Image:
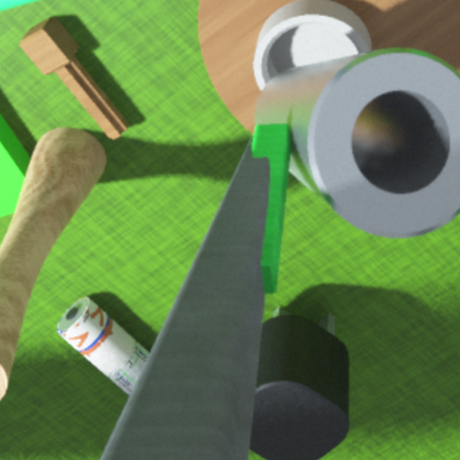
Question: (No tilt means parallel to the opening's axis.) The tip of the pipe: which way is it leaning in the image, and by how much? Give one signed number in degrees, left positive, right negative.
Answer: 8°
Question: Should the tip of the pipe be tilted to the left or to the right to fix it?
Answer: The tip should be tilted to the right.
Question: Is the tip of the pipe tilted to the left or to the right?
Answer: The tip is tilted to the left.
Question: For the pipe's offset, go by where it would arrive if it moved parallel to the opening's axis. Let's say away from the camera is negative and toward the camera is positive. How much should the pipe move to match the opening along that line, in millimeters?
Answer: +1.8 mm
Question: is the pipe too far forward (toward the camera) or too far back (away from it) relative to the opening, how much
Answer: too far back, 1.8 mm
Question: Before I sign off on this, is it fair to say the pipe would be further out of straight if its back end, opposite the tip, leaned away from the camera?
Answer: No
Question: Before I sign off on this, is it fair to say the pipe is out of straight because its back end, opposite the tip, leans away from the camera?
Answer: No
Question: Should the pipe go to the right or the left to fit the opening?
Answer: It should go to the right.
